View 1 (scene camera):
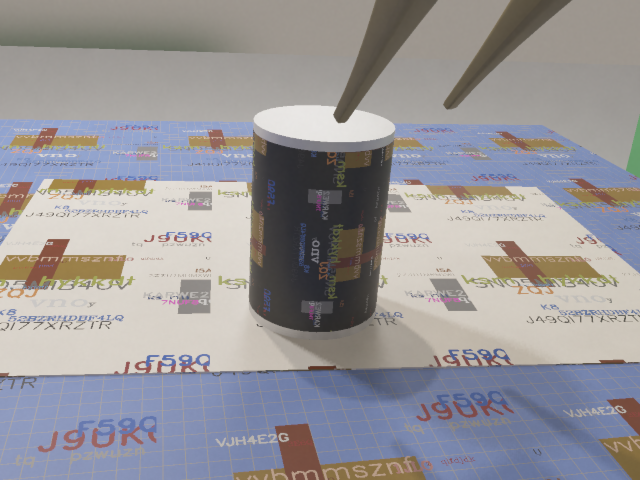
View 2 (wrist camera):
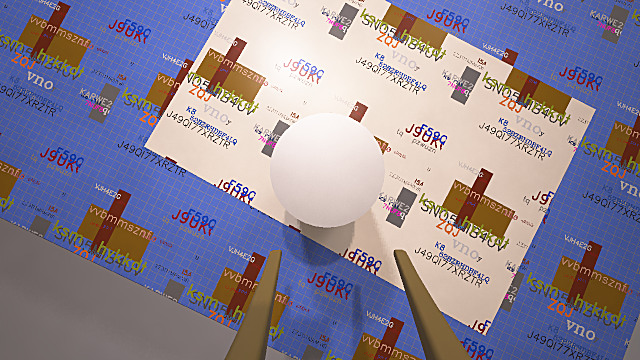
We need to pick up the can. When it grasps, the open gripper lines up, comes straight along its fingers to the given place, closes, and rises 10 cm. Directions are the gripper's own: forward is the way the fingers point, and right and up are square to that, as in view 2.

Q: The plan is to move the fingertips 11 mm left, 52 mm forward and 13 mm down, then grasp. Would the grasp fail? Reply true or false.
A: true

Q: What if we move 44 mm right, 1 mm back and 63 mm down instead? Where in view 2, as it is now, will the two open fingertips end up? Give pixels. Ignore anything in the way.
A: [352, 314] and [443, 314]

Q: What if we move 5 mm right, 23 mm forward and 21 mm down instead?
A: [296, 247] and [386, 246]
